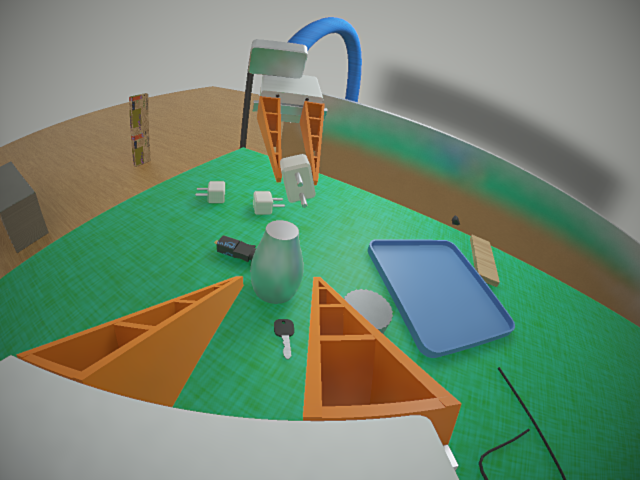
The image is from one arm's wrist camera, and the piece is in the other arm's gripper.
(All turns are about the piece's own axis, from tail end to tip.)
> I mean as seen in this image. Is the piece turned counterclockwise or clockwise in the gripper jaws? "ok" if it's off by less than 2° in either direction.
Counterclockwise
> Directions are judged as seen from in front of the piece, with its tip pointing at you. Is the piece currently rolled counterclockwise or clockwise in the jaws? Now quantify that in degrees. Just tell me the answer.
Counterclockwise, 19°
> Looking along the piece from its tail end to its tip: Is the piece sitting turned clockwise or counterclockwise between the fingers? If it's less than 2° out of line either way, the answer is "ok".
Clockwise
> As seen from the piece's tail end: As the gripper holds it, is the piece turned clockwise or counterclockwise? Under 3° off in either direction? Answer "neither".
Clockwise
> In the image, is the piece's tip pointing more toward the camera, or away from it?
Toward
